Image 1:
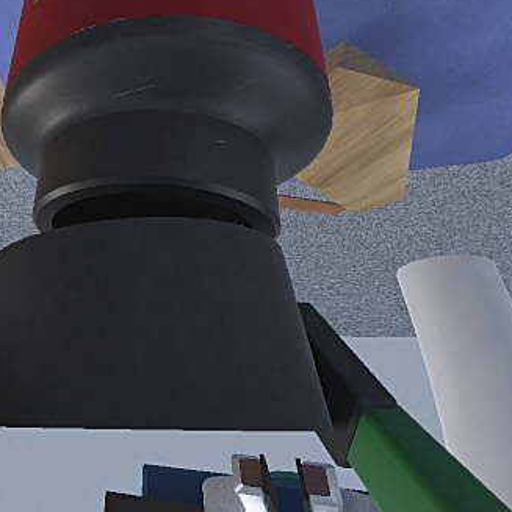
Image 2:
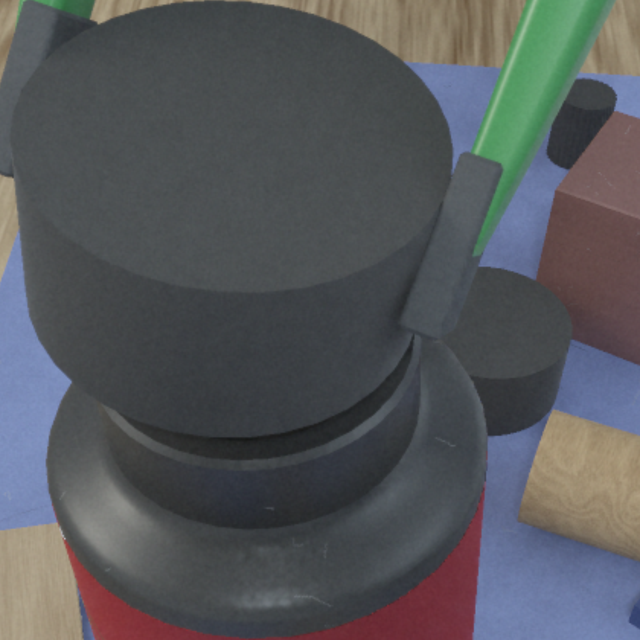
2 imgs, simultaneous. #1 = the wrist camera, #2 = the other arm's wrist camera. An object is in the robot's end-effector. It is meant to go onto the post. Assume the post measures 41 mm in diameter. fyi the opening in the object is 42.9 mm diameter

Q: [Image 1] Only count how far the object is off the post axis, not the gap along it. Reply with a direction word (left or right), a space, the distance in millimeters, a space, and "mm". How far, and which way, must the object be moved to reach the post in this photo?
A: right 3.4 mm
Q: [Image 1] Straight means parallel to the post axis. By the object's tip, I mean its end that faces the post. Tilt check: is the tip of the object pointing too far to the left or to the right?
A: left
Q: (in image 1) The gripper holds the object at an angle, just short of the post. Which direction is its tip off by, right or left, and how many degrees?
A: Left, 9 degrees
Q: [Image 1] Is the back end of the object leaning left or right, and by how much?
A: Right, 9°
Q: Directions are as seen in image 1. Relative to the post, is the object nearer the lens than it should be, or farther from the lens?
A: Nearer
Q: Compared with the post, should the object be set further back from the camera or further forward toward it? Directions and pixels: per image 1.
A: Further back
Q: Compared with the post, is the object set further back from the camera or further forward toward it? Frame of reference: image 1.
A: Further forward
